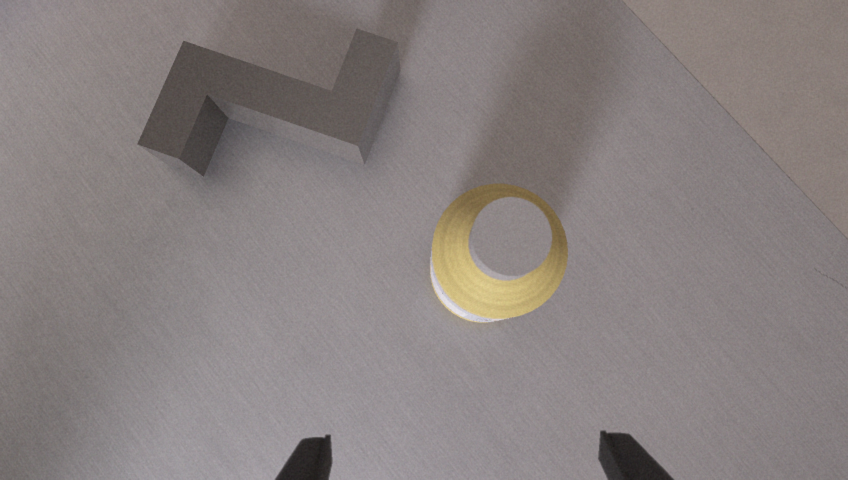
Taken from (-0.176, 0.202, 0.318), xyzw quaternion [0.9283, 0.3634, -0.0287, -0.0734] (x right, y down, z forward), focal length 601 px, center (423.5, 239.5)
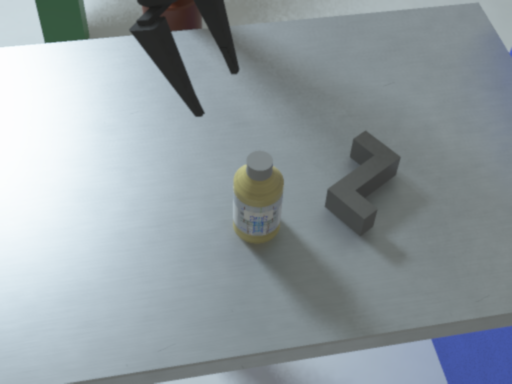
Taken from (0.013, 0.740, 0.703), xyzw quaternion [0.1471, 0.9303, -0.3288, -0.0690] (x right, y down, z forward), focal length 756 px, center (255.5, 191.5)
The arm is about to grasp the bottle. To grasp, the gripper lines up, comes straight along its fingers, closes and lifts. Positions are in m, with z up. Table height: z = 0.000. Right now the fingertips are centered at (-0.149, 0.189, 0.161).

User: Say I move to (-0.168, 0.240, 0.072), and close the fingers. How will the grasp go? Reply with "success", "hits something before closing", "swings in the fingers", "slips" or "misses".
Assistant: success
